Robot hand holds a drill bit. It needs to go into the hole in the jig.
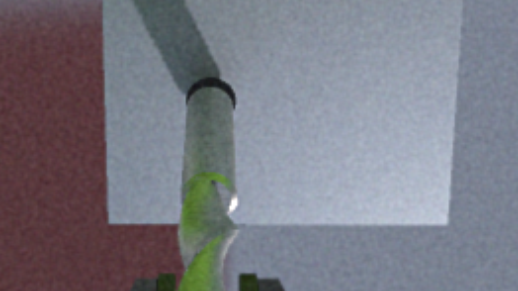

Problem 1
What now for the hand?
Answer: It's lined up and straight, so slide it straight in.
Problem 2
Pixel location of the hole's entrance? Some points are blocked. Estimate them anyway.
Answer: (210, 101)
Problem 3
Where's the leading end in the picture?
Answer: (209, 107)
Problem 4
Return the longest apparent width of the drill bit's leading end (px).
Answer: 37 px
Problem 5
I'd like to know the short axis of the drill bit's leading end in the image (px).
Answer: 34 px
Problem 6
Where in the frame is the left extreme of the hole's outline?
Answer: (185, 101)
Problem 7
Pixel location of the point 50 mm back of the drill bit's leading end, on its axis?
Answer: (208, 243)
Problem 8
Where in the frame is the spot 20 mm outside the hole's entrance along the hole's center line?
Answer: (210, 145)
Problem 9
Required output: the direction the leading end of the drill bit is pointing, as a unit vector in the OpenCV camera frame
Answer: [0.01, -0.25, 0.97]
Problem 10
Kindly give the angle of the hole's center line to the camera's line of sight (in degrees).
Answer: 23 degrees
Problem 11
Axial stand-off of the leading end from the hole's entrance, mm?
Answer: 2.7 mm
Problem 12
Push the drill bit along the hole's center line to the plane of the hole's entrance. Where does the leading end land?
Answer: (209, 101)
